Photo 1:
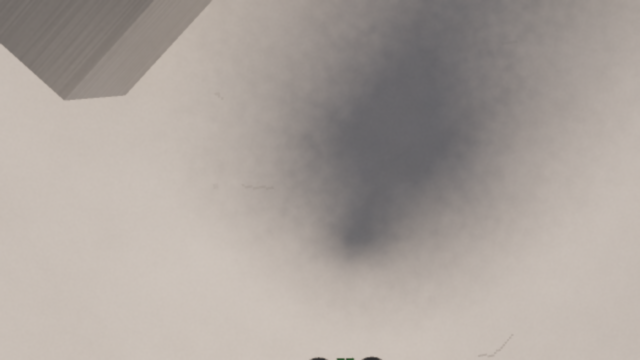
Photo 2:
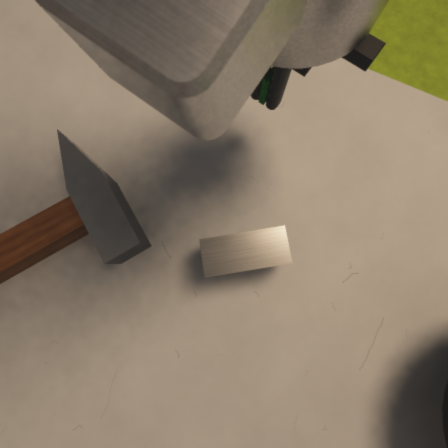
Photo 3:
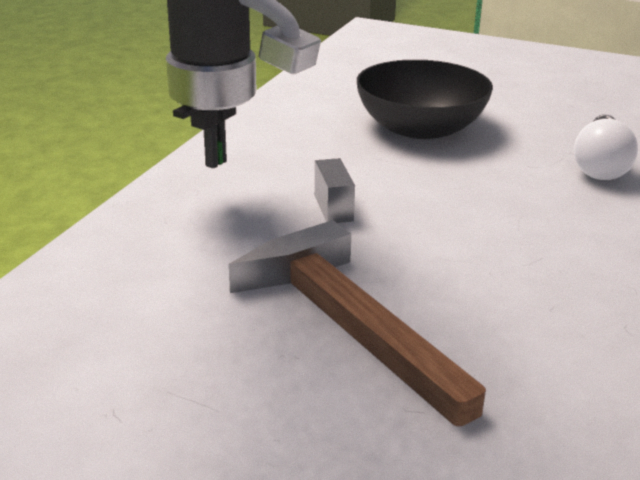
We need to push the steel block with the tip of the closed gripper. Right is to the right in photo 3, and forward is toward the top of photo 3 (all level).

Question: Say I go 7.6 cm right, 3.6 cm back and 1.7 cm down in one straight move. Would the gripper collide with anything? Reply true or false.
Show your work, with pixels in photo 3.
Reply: Path of the gripper's tip: (216, 163) to (300, 200)
Height above the table: 3.8 cm to 2.1 cm
Nothing is in the way.
Answer: false
